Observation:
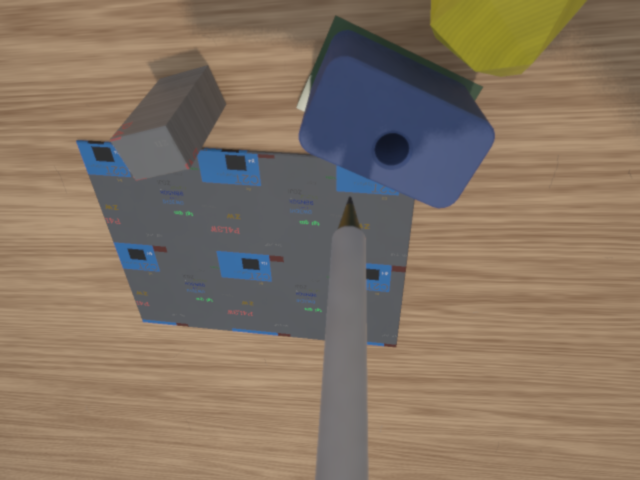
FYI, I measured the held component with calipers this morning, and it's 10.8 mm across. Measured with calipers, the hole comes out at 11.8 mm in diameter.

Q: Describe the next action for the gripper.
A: Tilt the held component's rear end 7° nearer to the camera, pivoting on its leading end. Move the held component 15.5 mm to the right and 15.9 mm nearer to the camera. Then slide it straight in.

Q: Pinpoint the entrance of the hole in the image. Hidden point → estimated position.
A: [392, 150]

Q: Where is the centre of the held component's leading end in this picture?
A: [350, 197]

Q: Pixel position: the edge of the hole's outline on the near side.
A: [391, 134]

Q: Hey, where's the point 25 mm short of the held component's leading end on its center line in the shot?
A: [348, 239]

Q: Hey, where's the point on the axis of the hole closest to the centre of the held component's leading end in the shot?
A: [392, 152]

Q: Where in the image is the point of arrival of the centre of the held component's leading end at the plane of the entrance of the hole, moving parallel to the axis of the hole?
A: [350, 196]

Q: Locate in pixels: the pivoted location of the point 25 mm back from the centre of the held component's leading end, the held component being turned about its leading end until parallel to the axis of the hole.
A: [349, 231]
